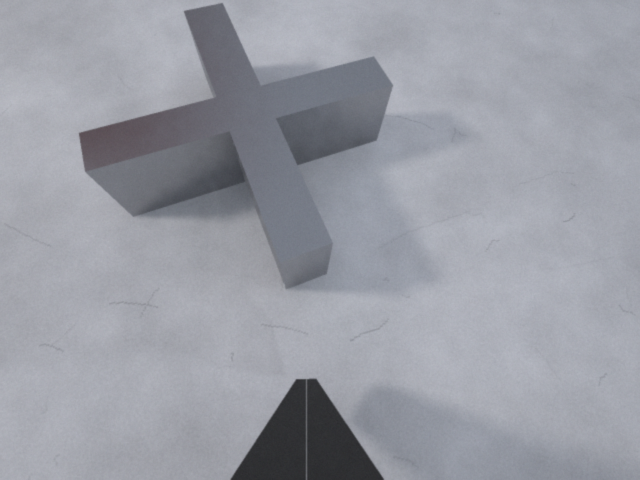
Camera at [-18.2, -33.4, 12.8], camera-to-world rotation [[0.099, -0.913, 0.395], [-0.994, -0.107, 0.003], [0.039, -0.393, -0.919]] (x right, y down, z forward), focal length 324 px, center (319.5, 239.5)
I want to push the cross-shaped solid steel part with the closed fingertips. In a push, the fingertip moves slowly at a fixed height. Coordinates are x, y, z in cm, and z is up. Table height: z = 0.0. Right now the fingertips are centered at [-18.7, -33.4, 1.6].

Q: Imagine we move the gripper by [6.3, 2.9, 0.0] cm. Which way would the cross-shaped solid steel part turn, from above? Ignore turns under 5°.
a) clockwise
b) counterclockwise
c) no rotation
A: c
